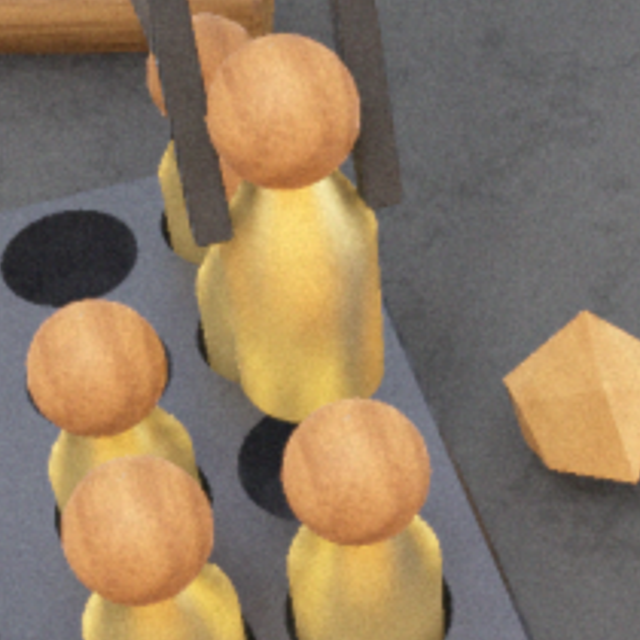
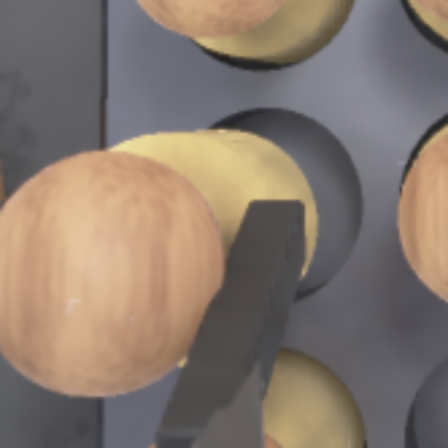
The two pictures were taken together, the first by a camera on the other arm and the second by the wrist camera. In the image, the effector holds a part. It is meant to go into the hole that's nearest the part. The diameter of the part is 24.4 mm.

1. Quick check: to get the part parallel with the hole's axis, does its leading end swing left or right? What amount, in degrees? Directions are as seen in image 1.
0°
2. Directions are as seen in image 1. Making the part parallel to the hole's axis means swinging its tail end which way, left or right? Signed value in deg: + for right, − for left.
0
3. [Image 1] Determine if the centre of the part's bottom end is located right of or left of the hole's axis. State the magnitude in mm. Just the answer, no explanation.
Right, 1 mm
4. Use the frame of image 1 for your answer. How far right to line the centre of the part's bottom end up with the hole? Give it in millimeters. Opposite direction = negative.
-1
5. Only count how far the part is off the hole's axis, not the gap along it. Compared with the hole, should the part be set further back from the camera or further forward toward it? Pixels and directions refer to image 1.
Further forward
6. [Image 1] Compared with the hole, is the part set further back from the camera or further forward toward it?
Further back
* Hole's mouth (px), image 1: (314, 459)
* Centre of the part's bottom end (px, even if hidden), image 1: (312, 368)
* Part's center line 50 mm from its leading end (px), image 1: (286, 139)
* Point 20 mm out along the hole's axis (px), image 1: (306, 386)
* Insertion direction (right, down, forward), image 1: [0.07, 0.65, 0.76]
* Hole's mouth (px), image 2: (265, 206)
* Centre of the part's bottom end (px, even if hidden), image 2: (222, 227)
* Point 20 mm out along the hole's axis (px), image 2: (238, 216)
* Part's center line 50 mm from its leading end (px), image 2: (118, 266)
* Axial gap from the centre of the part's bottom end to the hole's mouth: 23 mm
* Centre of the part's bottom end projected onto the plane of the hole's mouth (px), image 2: (254, 215)
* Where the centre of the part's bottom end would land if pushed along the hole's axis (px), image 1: (321, 452)
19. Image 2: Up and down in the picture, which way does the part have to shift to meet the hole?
Up
